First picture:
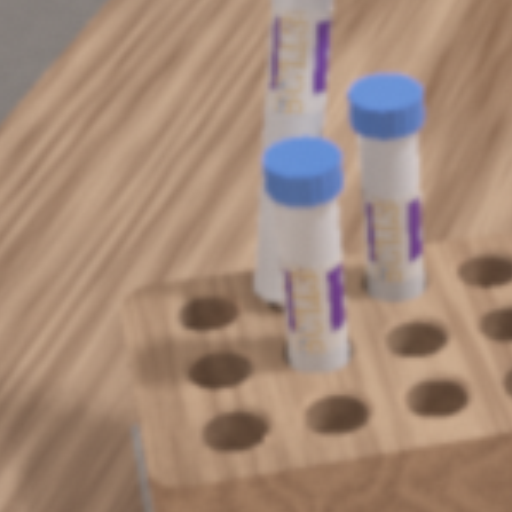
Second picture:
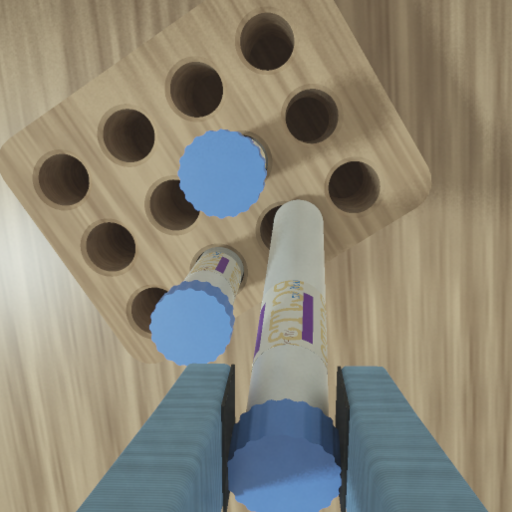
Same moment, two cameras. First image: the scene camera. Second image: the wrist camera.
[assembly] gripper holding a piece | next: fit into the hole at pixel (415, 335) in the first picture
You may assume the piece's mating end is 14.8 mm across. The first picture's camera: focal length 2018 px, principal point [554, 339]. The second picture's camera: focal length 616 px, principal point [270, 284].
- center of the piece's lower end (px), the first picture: [282, 293]
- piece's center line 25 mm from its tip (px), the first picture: [288, 202]
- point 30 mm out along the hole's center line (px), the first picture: [410, 237]
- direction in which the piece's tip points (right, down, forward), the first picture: [-0.11, 0.91, 0.39]
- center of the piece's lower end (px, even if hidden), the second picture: [298, 221]
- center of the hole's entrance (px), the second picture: [174, 205]
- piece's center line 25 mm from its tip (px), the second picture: [296, 258]
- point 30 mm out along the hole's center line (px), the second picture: [153, 219]
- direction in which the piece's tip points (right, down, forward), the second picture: [0.06, -0.48, 0.87]
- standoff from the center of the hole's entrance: 2 mm
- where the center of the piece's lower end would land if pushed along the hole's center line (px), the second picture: [298, 220]
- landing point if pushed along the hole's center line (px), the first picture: [283, 299]
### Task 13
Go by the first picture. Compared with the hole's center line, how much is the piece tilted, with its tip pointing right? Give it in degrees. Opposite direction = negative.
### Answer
-8
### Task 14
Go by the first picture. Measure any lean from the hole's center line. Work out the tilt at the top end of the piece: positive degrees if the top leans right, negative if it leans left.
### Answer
+8°
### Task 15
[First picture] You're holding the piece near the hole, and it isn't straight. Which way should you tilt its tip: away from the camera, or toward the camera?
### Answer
away
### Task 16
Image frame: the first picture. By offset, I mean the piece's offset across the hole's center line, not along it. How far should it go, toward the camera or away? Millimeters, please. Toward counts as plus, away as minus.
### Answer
+20 mm
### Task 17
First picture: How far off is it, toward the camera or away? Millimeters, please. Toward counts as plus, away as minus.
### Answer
-20 mm
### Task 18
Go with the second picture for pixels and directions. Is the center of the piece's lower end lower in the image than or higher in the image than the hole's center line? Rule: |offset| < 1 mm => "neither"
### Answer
lower
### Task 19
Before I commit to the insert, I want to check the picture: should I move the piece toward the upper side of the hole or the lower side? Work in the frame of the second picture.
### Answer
Move it toward the upper side in the picture.
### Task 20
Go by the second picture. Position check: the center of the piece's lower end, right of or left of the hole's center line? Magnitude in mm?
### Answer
38 mm right
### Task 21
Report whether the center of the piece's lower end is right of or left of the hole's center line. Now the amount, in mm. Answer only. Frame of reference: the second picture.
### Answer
38 mm right
